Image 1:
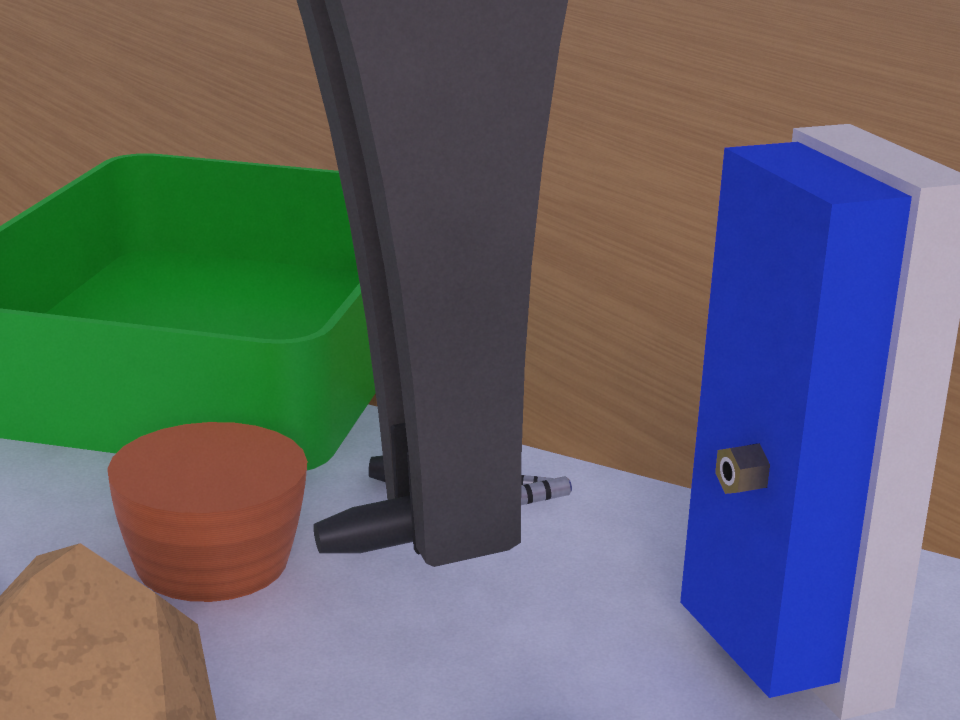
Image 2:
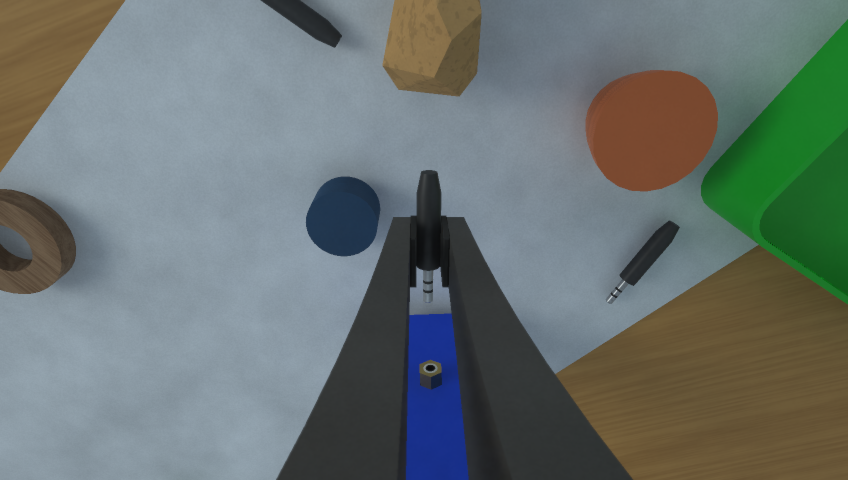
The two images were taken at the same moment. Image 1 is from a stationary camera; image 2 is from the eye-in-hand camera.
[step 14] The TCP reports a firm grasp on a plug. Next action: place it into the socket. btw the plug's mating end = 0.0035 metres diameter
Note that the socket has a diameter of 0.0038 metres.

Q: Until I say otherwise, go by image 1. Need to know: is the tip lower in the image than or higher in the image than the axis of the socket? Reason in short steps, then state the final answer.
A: Tip at [569, 485], socket at [727, 471]
Gap along the axis ≈ 32.9 mm
Pushed straight in, it lands at [729, 459]
Its miss has a component of 11.5 px toward the top of the picture
Scale that way ≈ 5.34 px/mm
Offset = 11.5 / 5.34 = 2.2 mm
Answer: higher

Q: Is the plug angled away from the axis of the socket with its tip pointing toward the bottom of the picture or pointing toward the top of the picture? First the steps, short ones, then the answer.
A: Tip at [569, 485]
30 mm back along its center line: [410, 518]
If it were straight, that would be at [412, 510]
The difference has a component of 7.7 px toward the bottom of the picture
At about 5.77 px/mm, that's 7.7 / 5.77 = 1.3 mm
Its rear end leans asin(1.3 / 30) = 2° that way, so its tip points toward the top of the picture
Answer: up

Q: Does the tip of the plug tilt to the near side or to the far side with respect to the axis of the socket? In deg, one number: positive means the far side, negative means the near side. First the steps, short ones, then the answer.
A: If it were straight, the plug would be seen about 67° from end-on
It's seen about 71° from end-on
Its rear end leans 71 - 67 = 4° to the far side, so its tip points to the near side
Answer: -4
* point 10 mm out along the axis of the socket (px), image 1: [680, 478]
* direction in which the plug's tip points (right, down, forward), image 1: [0.94, -0.17, 0.28]
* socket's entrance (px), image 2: [430, 368]
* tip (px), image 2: [427, 301]
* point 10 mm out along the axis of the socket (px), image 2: [429, 347]
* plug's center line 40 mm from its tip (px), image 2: [429, 192]
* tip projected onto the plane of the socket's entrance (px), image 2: [430, 372]
